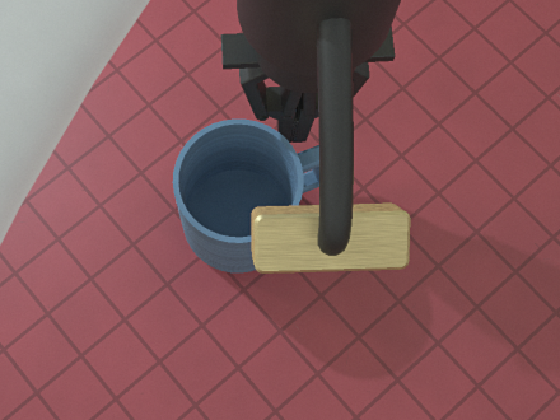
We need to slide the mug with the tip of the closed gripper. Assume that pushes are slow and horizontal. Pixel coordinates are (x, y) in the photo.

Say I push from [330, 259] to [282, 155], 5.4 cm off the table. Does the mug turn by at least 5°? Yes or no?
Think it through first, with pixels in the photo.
In the photo, it goes mostly up.
The center of mass is at [246, 200]. Projected to the push's height, it's at [246, 192].
The push's line passes right of the center of mass.
Pushing up, right of the center of mass, turns it counterclockwise.
Answer: Yes
